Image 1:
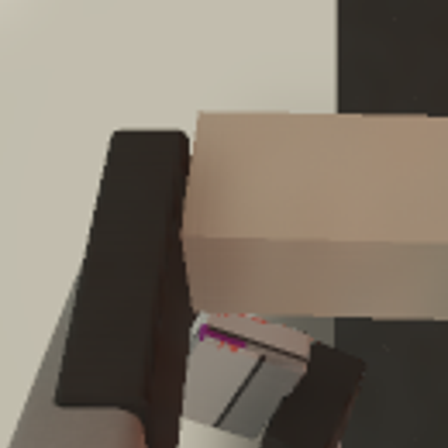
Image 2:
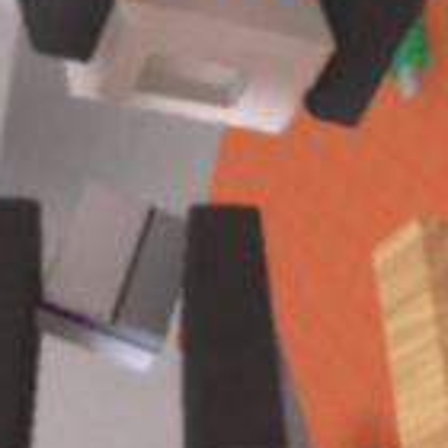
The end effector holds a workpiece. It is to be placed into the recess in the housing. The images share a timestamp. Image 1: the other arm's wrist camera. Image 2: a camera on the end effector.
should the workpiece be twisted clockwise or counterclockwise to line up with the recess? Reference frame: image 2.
clockwise

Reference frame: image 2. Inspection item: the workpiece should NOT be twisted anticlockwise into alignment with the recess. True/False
True

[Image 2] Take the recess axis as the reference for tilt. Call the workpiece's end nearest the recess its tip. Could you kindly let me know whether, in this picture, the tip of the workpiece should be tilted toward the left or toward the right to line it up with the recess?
The tip should be tilted toward the left.

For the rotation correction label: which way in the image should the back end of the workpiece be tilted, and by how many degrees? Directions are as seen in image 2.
Right, 19.7°

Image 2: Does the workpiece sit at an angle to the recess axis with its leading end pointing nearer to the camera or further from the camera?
Further

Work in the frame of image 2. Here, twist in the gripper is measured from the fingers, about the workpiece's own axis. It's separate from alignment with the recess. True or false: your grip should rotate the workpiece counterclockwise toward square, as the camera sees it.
True

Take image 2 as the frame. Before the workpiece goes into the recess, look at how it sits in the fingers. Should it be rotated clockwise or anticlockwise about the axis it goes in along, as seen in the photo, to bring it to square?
It should be rotated anticlockwise.
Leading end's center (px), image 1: [257, 335]
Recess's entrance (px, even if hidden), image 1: [330, 260]
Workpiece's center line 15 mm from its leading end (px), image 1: [222, 388]
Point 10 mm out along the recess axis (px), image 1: [331, 309]
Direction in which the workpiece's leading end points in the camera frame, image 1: [0.38, -0.55, -0.74]
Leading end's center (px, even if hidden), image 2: [137, 217]
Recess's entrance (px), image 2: [193, 82]
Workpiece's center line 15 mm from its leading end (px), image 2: [107, 298]
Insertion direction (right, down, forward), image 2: [-0.11, -0.81, 0.58]
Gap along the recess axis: 23.0 mm
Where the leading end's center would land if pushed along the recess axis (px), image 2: [112, 93]
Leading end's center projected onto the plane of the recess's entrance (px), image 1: [245, 226]

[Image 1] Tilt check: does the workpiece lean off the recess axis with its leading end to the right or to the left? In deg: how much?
Right, 22.8 degrees
